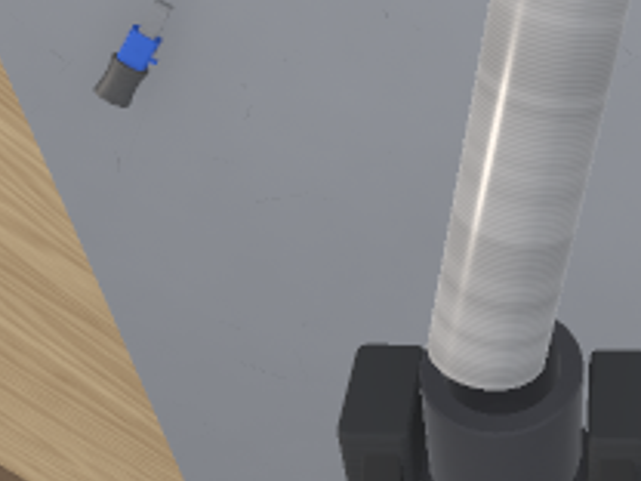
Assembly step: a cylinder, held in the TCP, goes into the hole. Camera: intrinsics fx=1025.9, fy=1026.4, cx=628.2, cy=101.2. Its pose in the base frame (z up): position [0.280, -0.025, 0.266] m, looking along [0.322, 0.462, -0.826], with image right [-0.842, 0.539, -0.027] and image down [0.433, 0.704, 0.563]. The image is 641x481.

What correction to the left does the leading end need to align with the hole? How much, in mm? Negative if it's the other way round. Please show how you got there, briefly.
Leading end at (487, 350), hole at (502, 364)
Gap along the axis ≈ 4.9 mm
Pushed straight in, it lands at (488, 373)
Its miss has a component of 14.4 px to the left
Scale that way ≈ 7.38 px/mm
Offset = 14.4 / 7.38 = 2.0 mm
=> -2.0
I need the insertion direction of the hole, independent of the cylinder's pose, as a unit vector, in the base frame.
[0.58, 0.81, -0.05]
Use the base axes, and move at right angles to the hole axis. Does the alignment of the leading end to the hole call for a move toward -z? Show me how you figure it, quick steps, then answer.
Move to the right ≈ 2.0 mm, along [-0.81, 0.57, -0.17]
Move away from the viewer ≈ 1.3 mm, along [0.11, -0.13, -0.98]
z: 2.0 × -0.17 + 1.3 × -0.98 = -1.6 mm
=> Yes
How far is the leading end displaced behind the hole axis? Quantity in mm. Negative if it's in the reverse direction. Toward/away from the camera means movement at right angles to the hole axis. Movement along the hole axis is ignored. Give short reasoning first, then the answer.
Leading end at (487, 350), hole at (502, 364)
Gap along the axis ≈ 4.9 mm
Pushed straight in, it lands at (488, 373)
Its miss has a component of 7.8 px toward the viewer
Scale that way ≈ 5.9 px/mm
Offset = 7.8 / 5.9 = 1.3 mm
=> -1.3
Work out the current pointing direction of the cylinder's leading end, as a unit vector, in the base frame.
[0.70, 0.69, 0.20]
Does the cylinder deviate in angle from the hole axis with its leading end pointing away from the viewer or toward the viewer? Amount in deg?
13° toward
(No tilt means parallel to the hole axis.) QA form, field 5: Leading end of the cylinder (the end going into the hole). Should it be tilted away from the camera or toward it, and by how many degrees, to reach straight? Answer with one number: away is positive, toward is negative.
13°
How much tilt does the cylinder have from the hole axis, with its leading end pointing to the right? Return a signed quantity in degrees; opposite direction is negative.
-12
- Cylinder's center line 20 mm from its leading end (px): (513, 222)
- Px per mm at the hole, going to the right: 7.3
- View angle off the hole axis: 39°
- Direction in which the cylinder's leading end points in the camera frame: [-0.22, 0.90, 0.38]
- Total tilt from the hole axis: 17°
